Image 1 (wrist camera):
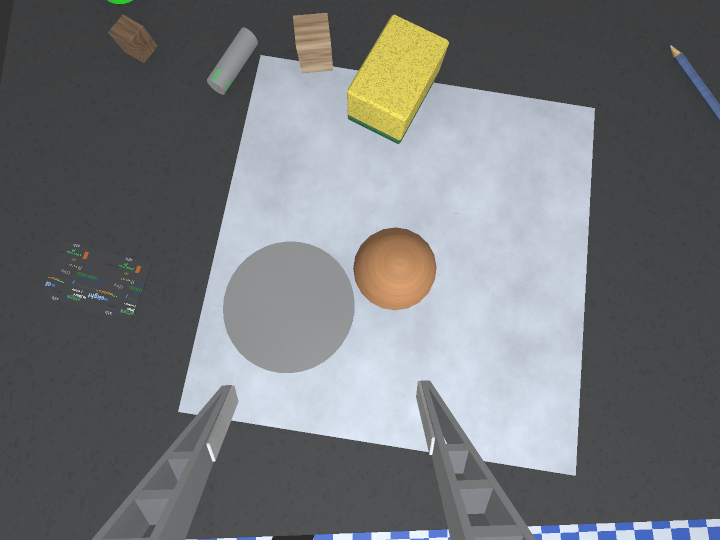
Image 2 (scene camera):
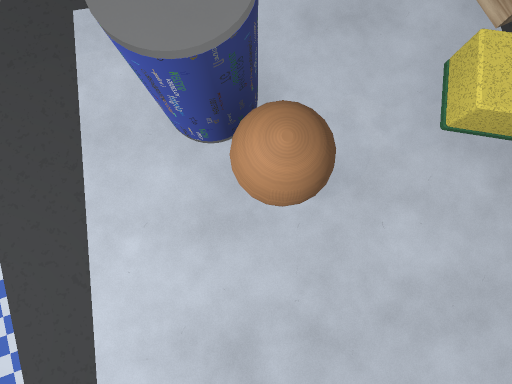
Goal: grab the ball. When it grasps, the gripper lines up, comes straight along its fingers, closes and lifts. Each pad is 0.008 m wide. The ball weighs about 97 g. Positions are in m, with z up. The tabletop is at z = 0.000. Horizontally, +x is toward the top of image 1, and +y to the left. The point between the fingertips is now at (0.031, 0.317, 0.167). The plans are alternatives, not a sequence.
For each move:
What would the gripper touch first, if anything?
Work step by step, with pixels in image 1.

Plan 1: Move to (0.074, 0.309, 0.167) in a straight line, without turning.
Path of the gripper's tip: (327, 391) to (347, 274)
Height above the table: 0.167 m to 0.167 m
Nothing is in the way.
Answer: Nothing

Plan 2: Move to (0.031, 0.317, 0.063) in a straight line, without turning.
Path of the gripper's tip: (327, 391) to (339, 354)
Height above the table: 0.167 m to 0.063 m
After 0.055 m, a finger hits the can at (275, 372).
Answer: The can

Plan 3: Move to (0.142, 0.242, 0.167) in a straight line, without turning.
Path of the gripper's tip: (327, 391) to (507, 116)
Height above the table: 0.167 m to 0.167 m
Nothing is in the way.
Answer: Nothing

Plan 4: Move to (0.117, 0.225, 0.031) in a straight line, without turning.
Path of the gripper's tip: (327, 391) to (449, 244)
Height above the table: 0.167 m to 0.031 m
After 0.075 m, a finger hits the can at (341, 309).
Answer: The can

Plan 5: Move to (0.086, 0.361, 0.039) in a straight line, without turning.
Path of the gripper's tip: (327, 391) to (286, 280)
Height above the table: 0.167 m to 0.039 m
After 0.062 m, a finger hits the can at (241, 329).
Answer: The can
